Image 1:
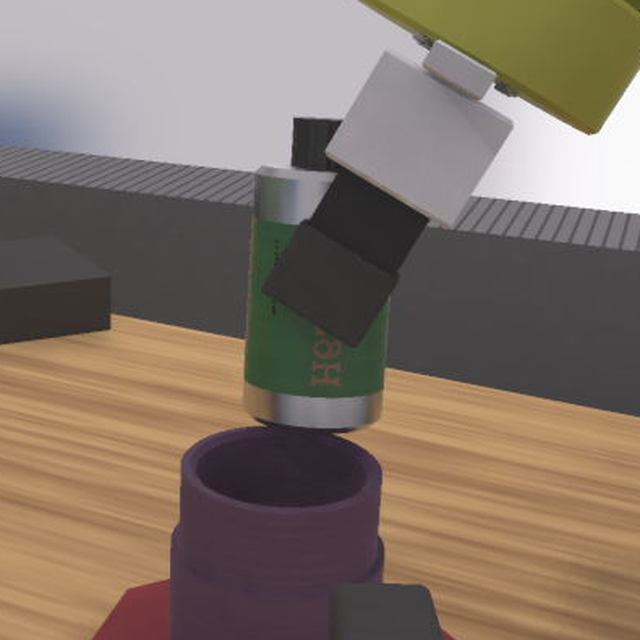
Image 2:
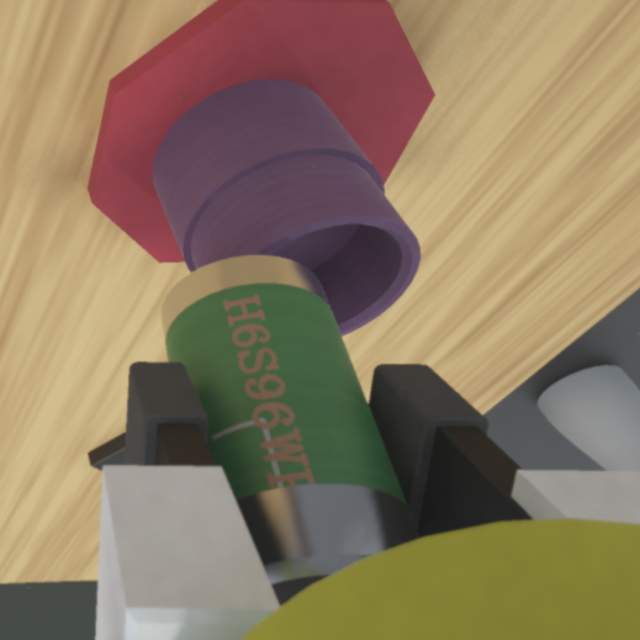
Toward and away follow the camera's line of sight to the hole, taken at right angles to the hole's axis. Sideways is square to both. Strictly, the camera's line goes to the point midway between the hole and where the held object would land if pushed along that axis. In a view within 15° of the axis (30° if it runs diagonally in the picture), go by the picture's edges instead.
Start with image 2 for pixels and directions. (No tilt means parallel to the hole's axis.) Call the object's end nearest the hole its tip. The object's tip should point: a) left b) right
a
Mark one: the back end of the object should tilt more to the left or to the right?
right
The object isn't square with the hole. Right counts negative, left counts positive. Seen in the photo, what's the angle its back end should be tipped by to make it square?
-7°
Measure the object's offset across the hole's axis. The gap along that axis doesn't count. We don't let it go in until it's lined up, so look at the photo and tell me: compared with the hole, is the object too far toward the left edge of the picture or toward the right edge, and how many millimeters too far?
Toward the left edge, 17 mm
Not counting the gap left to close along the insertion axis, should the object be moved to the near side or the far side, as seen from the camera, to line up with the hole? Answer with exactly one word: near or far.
far
